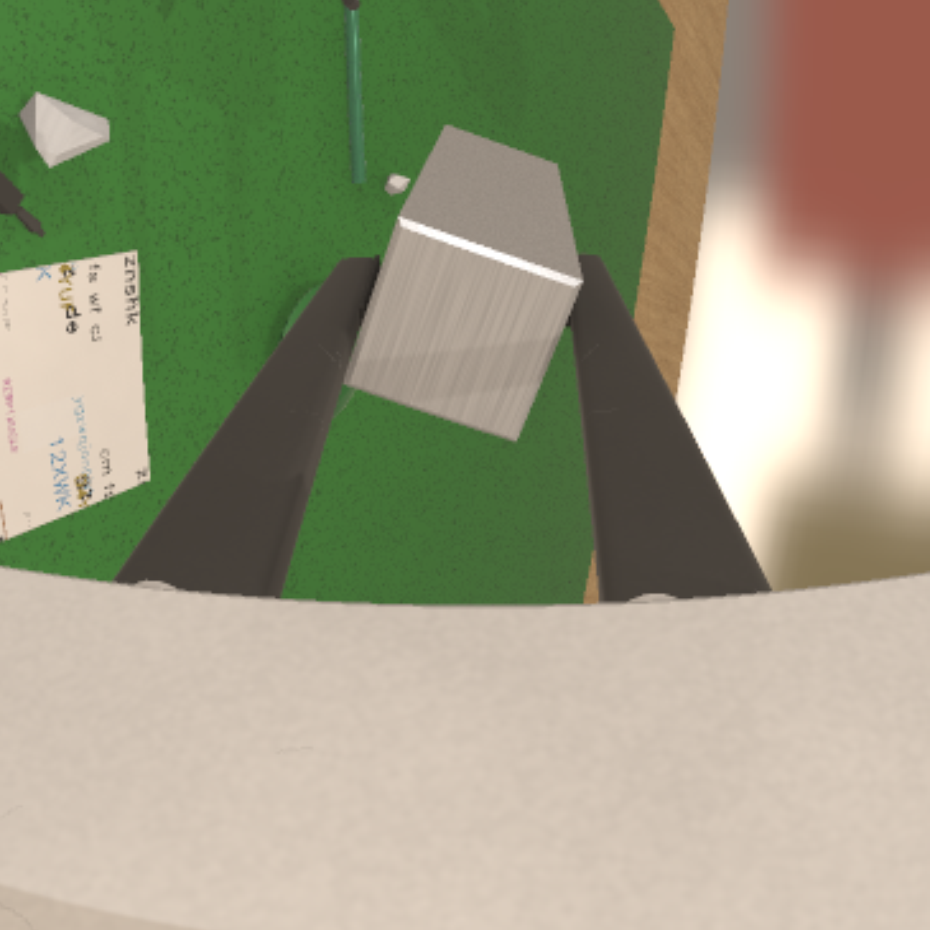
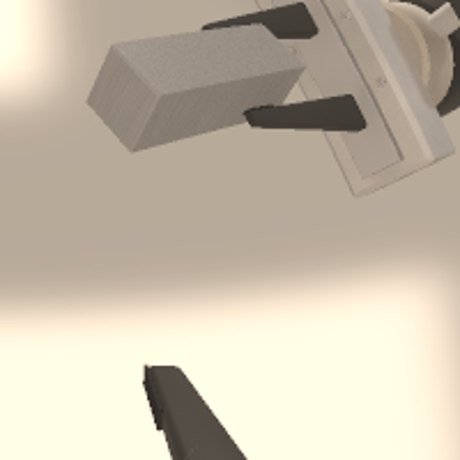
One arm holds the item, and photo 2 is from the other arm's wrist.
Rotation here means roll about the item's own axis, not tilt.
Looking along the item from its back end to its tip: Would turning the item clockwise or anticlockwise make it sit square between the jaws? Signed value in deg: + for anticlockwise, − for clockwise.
21
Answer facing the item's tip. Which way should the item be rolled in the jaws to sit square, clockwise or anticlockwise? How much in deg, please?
Clockwise, 21°
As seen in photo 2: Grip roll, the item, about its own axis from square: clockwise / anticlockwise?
Anticlockwise
